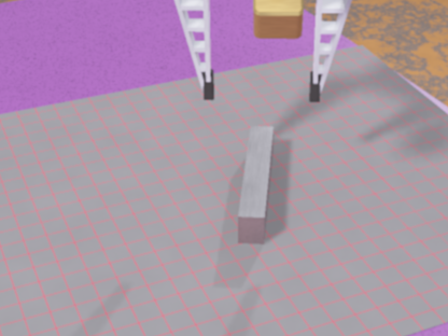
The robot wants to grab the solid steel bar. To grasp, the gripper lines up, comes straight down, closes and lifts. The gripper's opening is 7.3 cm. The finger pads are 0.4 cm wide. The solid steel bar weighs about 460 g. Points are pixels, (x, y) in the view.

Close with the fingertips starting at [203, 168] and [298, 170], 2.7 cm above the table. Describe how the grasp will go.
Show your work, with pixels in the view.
Way in: clear.
Between the pads: nothing. They close 0.3 cm short of it.
Answer: The fingers miss it, and close on air.
